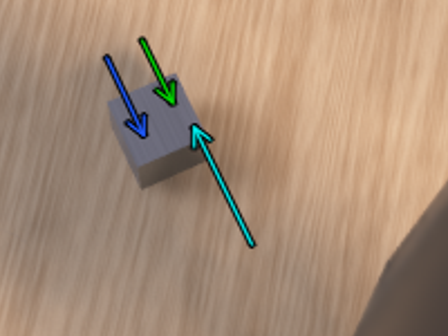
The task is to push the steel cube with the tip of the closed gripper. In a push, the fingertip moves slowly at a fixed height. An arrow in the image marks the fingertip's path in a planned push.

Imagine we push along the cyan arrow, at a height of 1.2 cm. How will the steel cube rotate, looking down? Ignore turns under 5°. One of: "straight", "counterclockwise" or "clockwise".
counterclockwise
